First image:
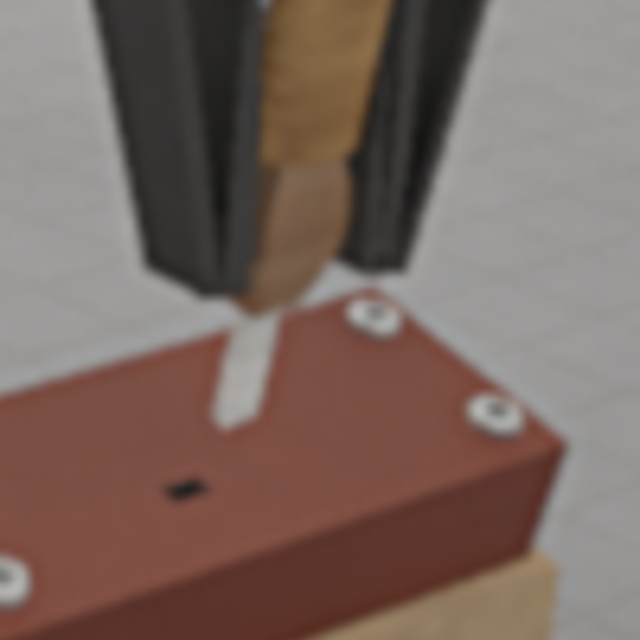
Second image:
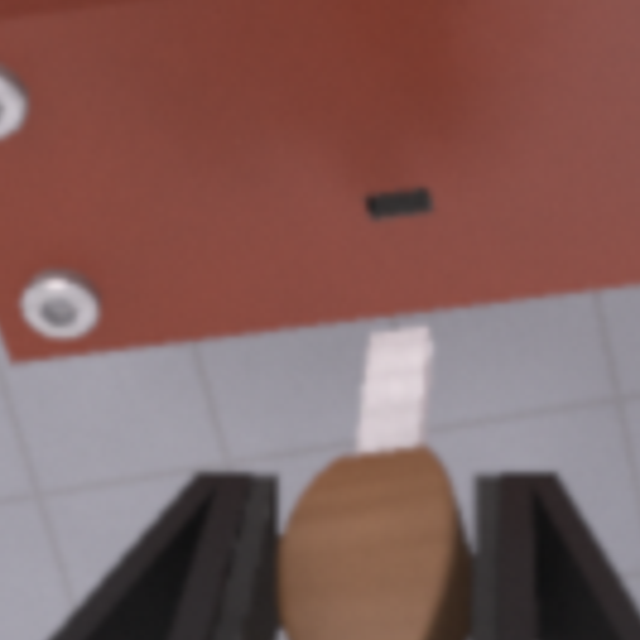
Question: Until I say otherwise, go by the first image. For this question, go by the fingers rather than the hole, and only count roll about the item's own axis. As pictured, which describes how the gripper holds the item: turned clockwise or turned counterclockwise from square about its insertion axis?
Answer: It's held turned counterclockwise from square.
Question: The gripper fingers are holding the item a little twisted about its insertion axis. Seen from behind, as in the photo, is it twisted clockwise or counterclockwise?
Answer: Counterclockwise
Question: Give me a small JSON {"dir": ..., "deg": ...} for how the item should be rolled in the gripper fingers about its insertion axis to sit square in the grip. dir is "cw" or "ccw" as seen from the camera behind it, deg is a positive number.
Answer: {"dir": "cw", "deg": 12}
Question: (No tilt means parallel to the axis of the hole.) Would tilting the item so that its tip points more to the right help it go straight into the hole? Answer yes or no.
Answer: no
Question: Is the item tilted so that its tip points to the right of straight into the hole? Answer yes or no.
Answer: yes
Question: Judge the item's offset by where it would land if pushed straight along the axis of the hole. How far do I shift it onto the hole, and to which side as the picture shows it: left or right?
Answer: 2.4 mm to the left
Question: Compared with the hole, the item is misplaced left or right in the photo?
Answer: Right
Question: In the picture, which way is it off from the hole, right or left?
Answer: right
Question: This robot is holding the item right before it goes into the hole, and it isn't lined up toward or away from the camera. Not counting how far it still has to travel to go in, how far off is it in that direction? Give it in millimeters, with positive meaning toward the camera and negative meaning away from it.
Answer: +2.0 mm
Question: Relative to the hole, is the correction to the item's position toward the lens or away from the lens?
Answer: Away from the lens
